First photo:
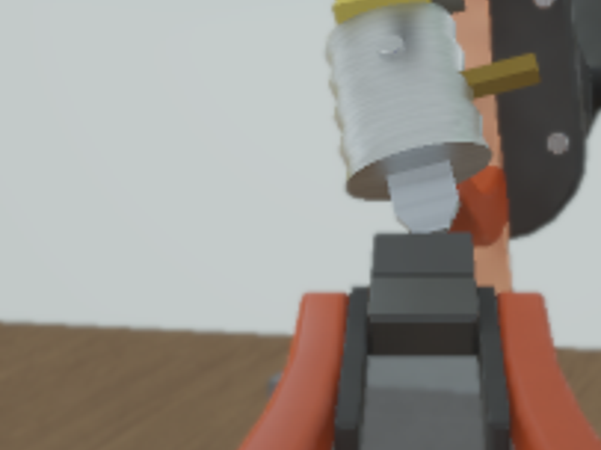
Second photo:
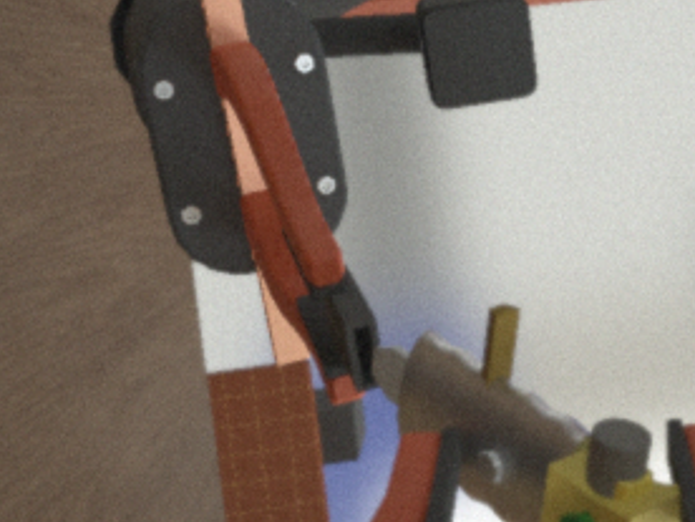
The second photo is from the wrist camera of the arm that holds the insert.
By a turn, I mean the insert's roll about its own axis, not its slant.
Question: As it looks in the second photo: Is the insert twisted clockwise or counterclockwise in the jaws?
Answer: Clockwise
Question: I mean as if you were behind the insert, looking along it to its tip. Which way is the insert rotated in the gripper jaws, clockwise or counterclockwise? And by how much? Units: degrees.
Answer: 13° clockwise
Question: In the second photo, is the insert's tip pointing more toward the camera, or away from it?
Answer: Away
